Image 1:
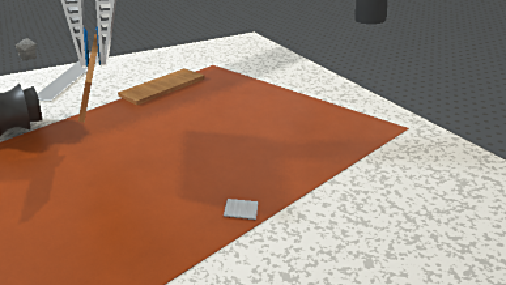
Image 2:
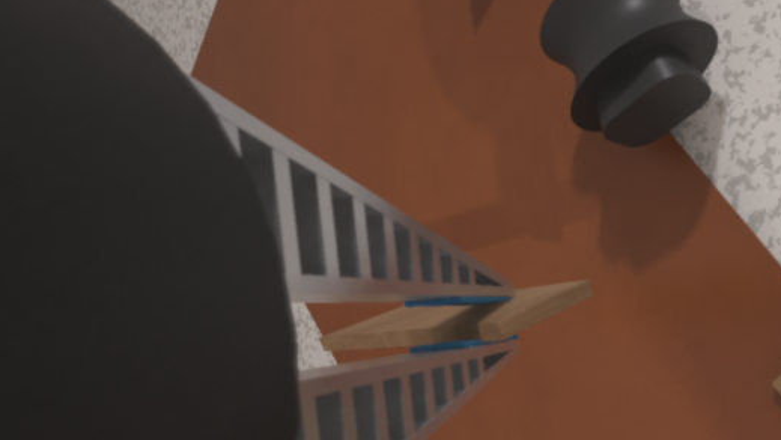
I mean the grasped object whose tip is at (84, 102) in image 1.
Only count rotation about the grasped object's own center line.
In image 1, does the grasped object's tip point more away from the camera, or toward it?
Toward

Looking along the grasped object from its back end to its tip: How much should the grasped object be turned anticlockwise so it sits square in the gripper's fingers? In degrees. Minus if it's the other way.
-17
